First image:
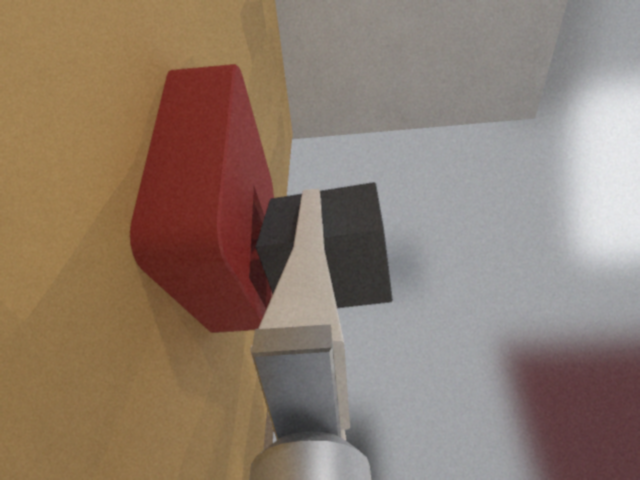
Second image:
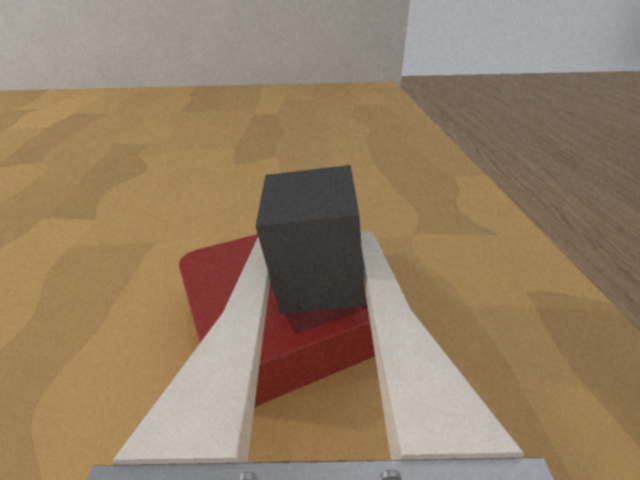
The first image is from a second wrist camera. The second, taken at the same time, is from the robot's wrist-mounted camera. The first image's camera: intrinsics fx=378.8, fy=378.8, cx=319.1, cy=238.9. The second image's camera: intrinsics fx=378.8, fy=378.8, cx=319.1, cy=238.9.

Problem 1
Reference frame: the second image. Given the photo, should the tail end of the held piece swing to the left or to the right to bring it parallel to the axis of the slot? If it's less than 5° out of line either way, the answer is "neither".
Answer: right
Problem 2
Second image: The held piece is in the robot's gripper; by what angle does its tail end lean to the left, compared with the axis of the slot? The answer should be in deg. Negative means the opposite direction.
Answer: +7
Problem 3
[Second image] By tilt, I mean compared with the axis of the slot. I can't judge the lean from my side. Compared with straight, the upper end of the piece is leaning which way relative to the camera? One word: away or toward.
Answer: toward
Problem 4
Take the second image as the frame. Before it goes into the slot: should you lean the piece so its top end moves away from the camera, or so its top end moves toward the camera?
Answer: away
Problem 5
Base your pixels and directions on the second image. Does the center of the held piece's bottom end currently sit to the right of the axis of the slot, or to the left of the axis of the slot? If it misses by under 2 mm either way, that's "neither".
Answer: neither
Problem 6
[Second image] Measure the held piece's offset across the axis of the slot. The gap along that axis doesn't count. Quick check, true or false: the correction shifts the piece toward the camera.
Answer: False
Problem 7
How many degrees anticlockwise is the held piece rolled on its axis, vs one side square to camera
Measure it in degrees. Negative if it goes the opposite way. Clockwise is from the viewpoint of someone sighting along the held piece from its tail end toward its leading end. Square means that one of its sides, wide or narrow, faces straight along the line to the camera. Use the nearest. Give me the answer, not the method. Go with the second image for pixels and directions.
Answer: -5
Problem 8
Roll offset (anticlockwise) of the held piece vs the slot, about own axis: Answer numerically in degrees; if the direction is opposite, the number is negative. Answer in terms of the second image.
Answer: -25
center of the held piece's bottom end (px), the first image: [274, 255]
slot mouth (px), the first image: [262, 253]
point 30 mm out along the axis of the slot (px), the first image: [324, 249]
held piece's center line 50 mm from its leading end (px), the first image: [378, 241]
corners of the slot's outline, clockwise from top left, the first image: [254, 190], [271, 237], [269, 311], [250, 275]
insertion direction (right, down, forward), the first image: [-1.00, 0.08, 0.04]
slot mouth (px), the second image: [320, 287]
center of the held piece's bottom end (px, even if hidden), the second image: [321, 280]
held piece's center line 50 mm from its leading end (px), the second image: [308, 197]
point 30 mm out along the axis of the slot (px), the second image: [320, 240]
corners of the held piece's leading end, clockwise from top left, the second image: [285, 259], [356, 251], [364, 306], [281, 313]
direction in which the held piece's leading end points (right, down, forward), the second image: [0.12, 0.78, 0.62]
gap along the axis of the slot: 5.8 mm
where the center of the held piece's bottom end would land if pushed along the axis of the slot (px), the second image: [321, 289]
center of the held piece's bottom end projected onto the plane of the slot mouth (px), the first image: [262, 256]
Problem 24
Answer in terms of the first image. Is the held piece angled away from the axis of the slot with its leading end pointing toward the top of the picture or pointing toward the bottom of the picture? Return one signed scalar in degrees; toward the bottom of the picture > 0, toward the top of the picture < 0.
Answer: +3
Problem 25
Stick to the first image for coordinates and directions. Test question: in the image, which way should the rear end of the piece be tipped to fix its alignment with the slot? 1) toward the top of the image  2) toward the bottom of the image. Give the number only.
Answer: 2
